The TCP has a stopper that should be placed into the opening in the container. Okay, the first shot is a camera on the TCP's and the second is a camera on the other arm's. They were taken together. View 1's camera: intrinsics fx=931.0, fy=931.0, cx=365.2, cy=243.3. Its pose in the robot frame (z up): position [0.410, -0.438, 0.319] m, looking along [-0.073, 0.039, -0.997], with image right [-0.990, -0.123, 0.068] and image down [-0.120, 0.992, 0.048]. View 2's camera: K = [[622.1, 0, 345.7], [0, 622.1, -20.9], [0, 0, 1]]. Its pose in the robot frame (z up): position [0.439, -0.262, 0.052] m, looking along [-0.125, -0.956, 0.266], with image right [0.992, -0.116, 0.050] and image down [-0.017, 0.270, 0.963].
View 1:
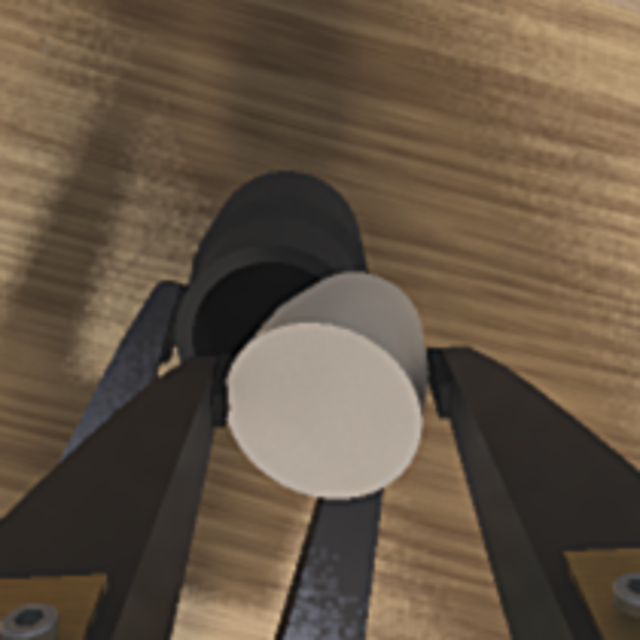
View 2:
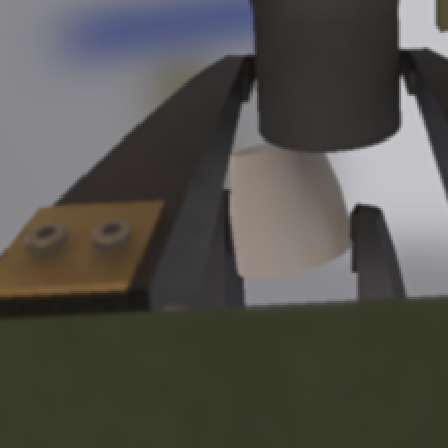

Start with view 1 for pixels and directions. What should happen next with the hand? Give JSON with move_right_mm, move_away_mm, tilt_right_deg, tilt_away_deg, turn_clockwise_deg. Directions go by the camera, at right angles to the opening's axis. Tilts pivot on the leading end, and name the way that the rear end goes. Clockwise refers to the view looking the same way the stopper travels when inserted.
{"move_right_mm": -17.4, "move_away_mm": 4.2, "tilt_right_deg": 14, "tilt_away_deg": -11, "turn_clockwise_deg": 0}
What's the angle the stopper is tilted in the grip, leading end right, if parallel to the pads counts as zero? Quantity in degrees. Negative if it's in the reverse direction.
15
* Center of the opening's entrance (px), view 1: (270, 338)
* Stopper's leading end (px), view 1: (359, 330)
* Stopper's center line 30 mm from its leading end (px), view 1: (321, 414)
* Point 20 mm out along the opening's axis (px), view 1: (265, 371)
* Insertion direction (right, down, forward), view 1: [-0.05, -0.20, 0.98]
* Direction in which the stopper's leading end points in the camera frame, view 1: [0.20, -0.37, 0.91]
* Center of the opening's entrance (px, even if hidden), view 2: (330, 124)
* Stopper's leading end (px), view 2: (274, 143)
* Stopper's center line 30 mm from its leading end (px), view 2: (297, 253)
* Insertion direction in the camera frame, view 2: [-0.03, -0.99, -0.12]
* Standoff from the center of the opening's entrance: 7.9 mm
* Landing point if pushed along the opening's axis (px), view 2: (273, 116)
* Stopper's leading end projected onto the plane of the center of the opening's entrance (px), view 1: (357, 319)
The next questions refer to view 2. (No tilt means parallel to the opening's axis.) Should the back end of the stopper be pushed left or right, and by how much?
Left, 10°
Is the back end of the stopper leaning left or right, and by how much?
Right, 10°
